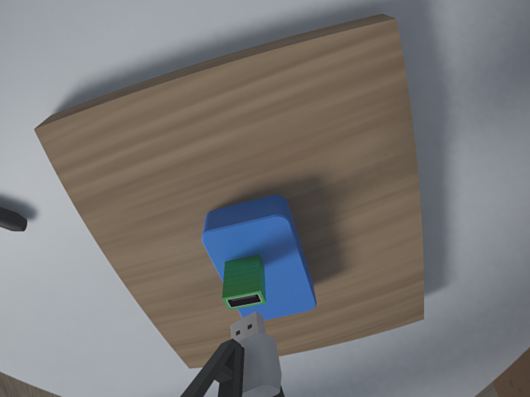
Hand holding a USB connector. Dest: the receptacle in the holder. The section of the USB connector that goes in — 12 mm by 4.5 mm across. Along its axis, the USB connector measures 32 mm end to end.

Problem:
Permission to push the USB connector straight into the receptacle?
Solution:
Not yet. Tilt the USB connector's tail end 4° left, pivoting on its tip. Twist it 21° clockwise, as seen from its tail end. Shift the USB connector 1.0 mm left. Then push it straight in.
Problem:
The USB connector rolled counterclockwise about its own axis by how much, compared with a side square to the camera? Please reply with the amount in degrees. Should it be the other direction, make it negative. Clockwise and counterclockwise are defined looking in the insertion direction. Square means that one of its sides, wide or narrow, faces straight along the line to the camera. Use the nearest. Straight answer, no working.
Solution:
35
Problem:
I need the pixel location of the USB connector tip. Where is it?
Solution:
(246, 320)
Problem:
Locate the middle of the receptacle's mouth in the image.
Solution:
(244, 300)
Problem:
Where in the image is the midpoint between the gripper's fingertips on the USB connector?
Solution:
(249, 358)
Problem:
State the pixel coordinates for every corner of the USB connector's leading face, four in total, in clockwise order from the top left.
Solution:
(230, 324), (255, 310), (263, 316), (237, 330)
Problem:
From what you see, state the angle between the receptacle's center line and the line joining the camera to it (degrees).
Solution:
49
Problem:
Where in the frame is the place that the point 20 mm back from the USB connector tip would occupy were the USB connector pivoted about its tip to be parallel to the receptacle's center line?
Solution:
(246, 366)
